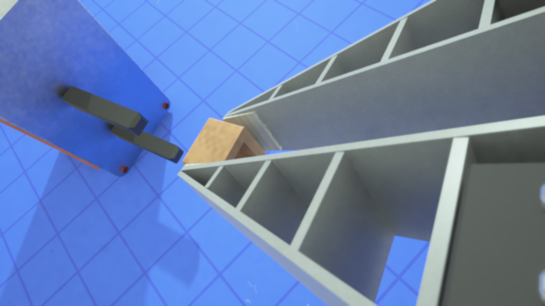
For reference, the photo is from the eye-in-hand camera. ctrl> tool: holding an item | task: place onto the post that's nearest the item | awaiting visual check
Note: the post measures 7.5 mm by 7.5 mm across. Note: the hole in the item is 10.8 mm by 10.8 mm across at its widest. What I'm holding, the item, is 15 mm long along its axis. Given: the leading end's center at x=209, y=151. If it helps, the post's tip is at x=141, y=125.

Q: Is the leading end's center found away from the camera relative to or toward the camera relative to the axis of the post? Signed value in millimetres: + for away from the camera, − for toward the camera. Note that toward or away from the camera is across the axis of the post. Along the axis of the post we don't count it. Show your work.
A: Leading end at x=209, y=151, post at x=141, y=125
Gap along the axis ≈ 36.5 mm
Pushed straight on, it lands at x=135, y=120
Its miss has a component of 7.2 px toward the camera
Scale that way ≈ 1.91 px/mm
Offset = 7.2 / 1.91 = 3.8 mm
Answer: -3.8
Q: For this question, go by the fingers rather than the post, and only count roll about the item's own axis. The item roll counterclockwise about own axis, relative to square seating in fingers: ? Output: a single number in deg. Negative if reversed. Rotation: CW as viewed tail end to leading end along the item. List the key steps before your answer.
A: Across its leading end, its midline runs from x=196, y=173 to x=222, y=130
Square in the fingers, that would run from x=193, y=170 to x=224, y=134
So it's rolled about 15° counterclockwise
Answer: 15
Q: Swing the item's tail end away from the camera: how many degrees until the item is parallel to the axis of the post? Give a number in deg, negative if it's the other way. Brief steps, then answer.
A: If it were straight, the item would be seen about 59° from end-on
It's seen about 48° from end-on
Its tail end leans 59 - 48 = 11° toward the camera, so its leading end points away from the camera
Answer: 11
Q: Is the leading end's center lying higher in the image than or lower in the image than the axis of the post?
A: Higher
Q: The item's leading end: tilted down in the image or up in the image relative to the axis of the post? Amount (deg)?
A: Down, 2°
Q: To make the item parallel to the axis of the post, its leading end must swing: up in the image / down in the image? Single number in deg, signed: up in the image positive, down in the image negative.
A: 2
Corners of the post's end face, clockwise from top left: x=141, y=117, x=147, y=123, x=141, y=132, x=134, y=127
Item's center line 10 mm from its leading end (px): x=231, y=159
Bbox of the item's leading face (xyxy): [180, 116, 233, 183]
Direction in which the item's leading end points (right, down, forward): [-0.81, -0.26, 0.52]
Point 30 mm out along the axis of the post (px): x=199, y=149
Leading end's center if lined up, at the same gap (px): x=213, y=155
